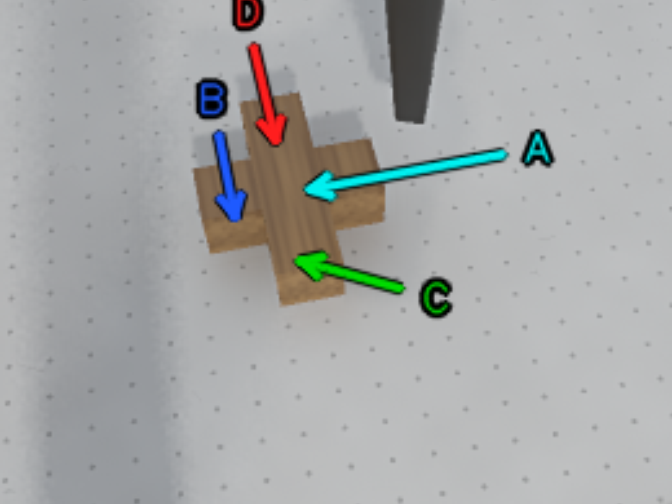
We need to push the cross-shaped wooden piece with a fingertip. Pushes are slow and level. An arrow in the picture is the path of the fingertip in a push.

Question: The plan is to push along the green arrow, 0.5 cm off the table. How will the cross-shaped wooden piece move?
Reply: It slides, and turns clockwise by about 25° (seen from above).

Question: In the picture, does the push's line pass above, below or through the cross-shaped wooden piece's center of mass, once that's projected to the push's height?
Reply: Below it

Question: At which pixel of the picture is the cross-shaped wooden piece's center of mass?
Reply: (290, 195)

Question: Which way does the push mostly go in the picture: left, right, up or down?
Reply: left
